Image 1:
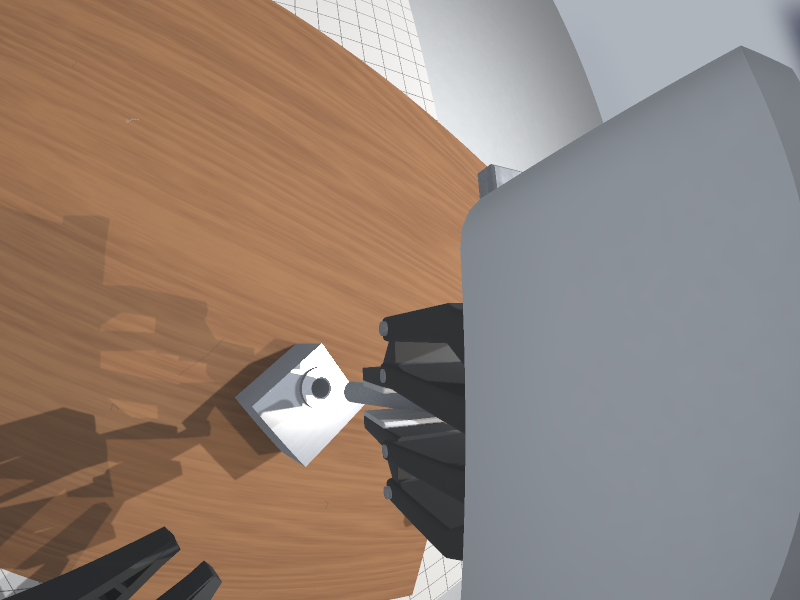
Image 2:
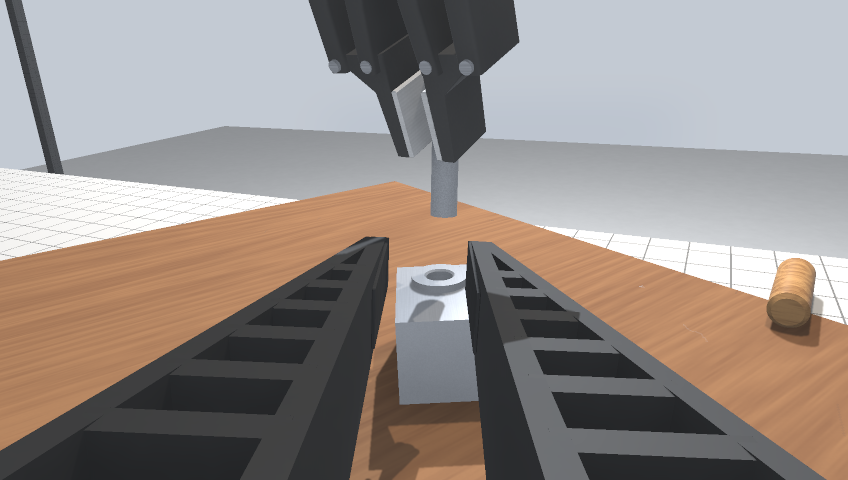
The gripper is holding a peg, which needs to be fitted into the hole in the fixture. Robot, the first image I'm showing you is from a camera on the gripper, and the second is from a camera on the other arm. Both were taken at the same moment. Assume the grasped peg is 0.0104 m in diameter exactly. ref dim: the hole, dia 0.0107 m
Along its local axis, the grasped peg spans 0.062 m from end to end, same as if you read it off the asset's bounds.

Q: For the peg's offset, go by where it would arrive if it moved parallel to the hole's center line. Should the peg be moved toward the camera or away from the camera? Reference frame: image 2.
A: toward the camera

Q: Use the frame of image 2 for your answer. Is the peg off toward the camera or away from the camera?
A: away from the camera

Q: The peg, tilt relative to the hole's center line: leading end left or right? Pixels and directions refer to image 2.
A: left

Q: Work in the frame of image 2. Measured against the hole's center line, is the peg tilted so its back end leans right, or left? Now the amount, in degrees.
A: 2.8° right

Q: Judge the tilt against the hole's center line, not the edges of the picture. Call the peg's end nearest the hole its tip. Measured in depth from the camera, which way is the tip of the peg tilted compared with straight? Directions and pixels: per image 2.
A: Toward the camera

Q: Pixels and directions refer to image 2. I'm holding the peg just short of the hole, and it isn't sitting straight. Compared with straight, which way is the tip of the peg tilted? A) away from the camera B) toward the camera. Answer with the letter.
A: B
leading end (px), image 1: (352,391)
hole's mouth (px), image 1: (321,388)
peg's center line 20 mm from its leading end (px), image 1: (381,394)
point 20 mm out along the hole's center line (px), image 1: (340,392)
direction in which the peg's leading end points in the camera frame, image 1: [-0.72, 0.11, 0.68]
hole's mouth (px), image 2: (439,274)
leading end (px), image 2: (443,215)
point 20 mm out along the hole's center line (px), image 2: (438,227)
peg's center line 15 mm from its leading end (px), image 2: (444,176)
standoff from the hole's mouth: 24 mm
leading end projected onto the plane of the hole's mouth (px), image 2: (445,270)
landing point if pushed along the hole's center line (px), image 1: (328,387)

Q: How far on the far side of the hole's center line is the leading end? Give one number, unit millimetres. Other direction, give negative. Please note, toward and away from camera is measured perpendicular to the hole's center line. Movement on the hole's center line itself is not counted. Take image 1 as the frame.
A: 4
